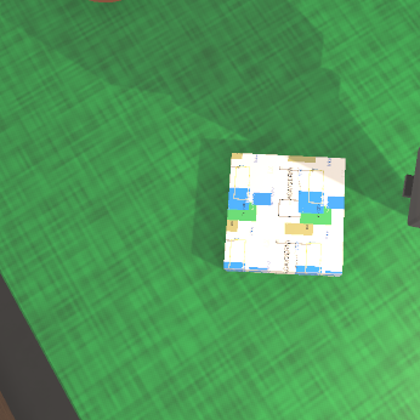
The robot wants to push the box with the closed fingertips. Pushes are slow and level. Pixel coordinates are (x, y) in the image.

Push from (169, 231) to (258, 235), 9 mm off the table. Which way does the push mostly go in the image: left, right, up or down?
right

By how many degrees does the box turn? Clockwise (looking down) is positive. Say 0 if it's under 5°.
-9
